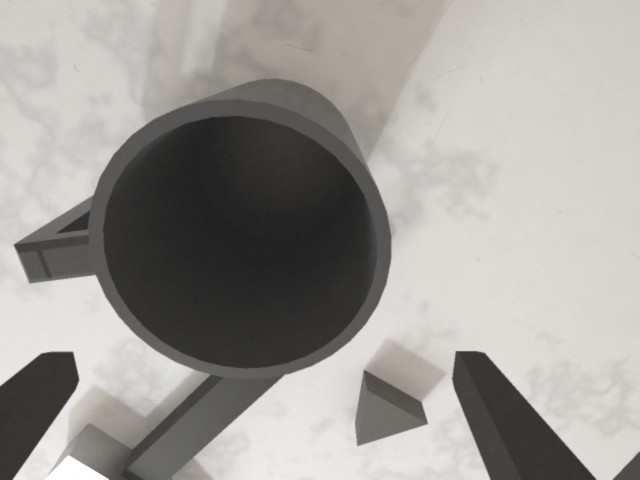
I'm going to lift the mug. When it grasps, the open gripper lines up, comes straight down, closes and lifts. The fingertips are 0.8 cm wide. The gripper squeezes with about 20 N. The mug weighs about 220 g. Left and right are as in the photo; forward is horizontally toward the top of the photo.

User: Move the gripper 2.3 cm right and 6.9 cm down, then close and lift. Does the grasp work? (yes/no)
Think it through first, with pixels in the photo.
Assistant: Open fingertips: [246, 237] and [466, 237]
Their height above the table: 5.9 cm
Way in: clear.
The fingers overlap it by 4.1 cm from their tips.
Width at the pads: 0.6 cm
Once gripped, the pads press on it head-on.
Weight: about 220 g
Center of mass: [247, 194], 4.0 cm horizontally from the middle of where it's gripped
The pads can hold that.
Answer: yes

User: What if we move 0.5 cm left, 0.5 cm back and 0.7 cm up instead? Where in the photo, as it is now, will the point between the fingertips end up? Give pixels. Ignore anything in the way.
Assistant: [234, 410]

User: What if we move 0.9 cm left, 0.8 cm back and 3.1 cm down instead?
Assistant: [245, 320]

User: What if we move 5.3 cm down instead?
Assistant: [283, 257]
